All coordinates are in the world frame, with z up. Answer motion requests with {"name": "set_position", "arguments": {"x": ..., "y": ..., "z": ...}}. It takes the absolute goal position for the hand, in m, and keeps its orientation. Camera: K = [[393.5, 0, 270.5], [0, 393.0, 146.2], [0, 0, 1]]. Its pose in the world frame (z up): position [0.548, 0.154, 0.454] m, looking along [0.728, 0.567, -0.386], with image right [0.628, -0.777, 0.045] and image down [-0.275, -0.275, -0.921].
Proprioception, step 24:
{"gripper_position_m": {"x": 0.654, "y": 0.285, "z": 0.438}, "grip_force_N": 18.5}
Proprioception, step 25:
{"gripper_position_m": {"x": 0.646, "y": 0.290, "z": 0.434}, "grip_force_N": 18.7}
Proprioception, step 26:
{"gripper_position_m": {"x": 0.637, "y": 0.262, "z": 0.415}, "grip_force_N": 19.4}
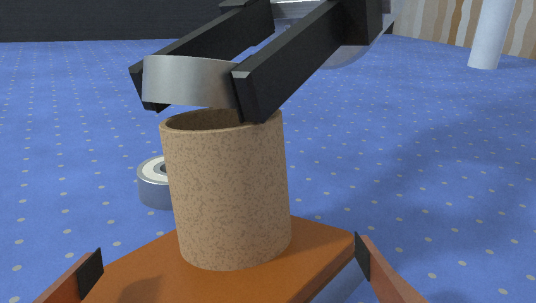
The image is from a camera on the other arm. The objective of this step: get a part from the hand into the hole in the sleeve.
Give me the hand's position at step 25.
{"x": 0.646, "y": 0.290, "z": 0.434}

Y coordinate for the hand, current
0.262 m
